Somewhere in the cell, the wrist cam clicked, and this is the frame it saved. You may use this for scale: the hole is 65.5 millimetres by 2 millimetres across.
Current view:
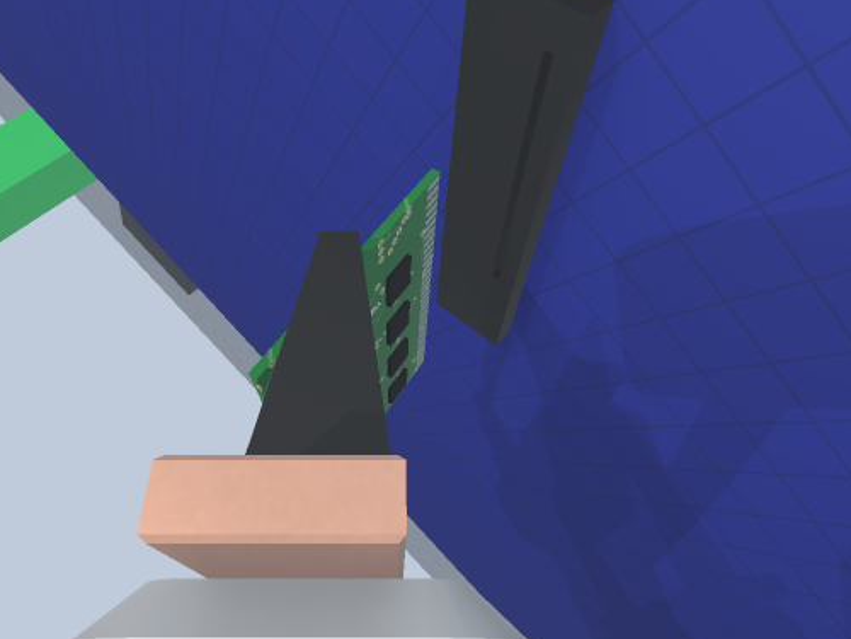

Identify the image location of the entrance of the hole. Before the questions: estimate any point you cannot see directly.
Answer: [515, 188]
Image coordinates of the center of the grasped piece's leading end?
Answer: [427, 286]
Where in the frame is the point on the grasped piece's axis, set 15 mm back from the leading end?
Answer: [388, 334]
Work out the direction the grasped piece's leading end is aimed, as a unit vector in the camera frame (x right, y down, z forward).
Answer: [0.56, -0.73, 0.40]
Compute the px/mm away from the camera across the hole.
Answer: 3.0
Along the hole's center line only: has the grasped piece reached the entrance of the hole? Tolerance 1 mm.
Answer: no
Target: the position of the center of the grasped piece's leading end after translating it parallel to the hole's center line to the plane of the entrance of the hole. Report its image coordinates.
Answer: [512, 205]
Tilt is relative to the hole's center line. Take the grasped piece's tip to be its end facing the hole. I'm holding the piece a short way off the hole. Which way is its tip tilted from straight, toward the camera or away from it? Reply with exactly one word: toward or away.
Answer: away
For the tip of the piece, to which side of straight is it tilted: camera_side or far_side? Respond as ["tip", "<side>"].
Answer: ["tip", "far_side"]
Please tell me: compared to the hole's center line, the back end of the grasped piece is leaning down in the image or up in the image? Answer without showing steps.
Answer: down
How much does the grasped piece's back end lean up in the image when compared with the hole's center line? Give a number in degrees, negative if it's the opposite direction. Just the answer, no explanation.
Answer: -7
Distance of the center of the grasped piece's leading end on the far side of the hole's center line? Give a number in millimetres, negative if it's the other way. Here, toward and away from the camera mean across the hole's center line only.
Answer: 4.7
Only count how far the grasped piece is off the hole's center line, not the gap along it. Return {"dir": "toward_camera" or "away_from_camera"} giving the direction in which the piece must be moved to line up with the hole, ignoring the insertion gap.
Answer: {"dir": "toward_camera"}
